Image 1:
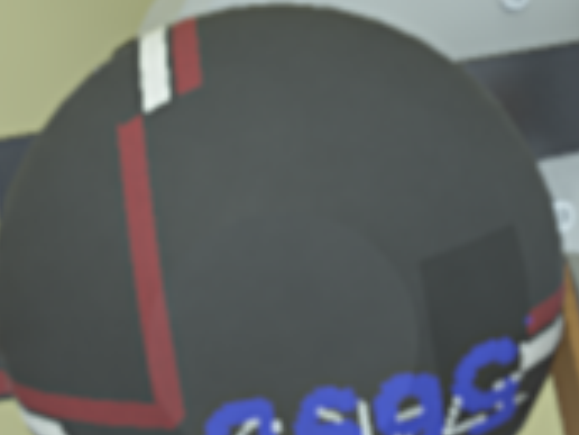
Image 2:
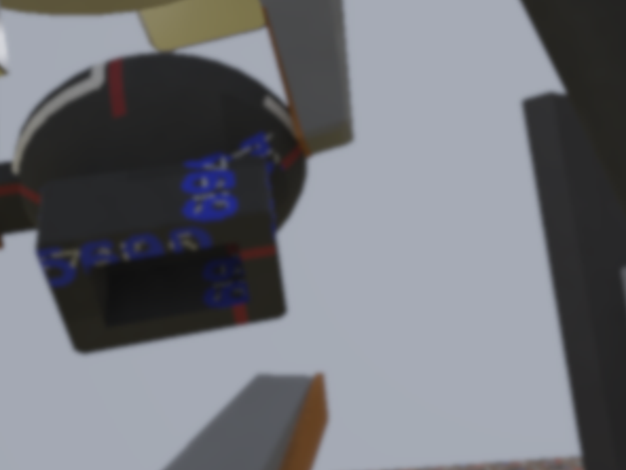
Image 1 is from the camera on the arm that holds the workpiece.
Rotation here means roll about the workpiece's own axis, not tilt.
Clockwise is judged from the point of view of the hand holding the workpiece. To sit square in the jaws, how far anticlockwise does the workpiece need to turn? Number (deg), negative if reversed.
-11
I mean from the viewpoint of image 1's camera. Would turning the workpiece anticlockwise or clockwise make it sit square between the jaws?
Clockwise
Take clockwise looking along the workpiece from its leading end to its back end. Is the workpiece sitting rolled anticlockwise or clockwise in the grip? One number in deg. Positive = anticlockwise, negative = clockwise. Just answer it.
-11
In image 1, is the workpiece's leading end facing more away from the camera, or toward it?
Away
